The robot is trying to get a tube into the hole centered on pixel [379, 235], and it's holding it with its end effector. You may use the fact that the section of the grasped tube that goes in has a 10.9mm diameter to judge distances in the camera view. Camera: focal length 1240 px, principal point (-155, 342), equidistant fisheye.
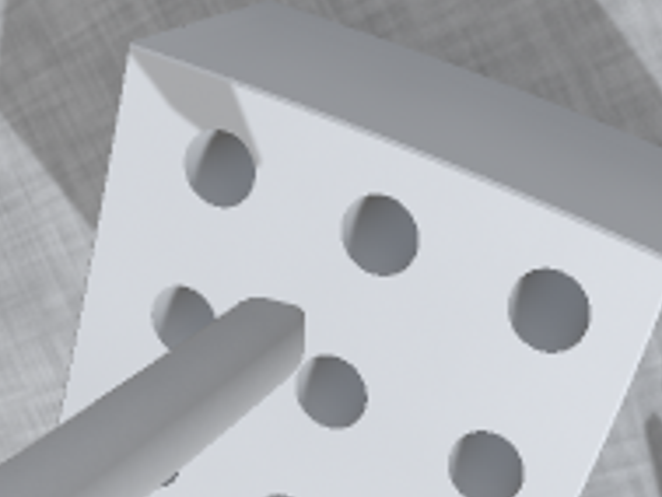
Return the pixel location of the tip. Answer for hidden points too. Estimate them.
(295, 315)
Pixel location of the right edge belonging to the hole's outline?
(418, 247)
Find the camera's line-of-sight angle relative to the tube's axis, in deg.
30
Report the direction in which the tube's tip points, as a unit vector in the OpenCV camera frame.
[0.68, -0.32, 0.66]
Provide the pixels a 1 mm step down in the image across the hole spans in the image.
7.0
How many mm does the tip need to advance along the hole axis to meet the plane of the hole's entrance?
15.2 mm
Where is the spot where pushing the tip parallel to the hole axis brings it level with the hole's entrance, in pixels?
(338, 279)
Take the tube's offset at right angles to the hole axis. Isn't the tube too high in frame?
No
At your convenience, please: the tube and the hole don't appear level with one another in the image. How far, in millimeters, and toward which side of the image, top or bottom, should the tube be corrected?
Toward the top, 8.0 mm
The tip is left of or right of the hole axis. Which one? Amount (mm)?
4.7 mm left
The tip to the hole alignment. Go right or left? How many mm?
4.7 mm right
